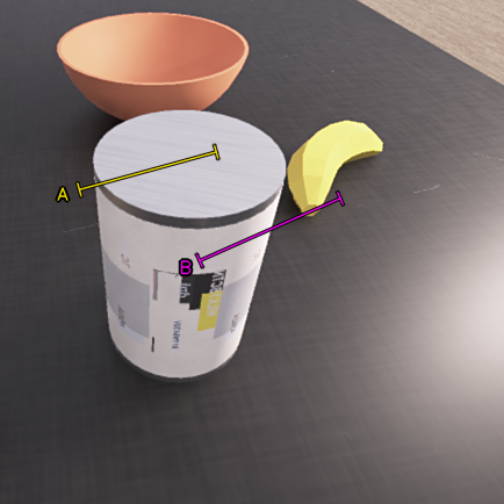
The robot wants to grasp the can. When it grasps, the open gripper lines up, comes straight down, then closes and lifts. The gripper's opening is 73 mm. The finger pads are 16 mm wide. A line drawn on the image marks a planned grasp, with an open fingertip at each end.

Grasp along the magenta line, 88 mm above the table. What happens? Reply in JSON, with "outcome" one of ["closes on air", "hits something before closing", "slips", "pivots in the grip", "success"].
{"outcome": "hits something before closing"}
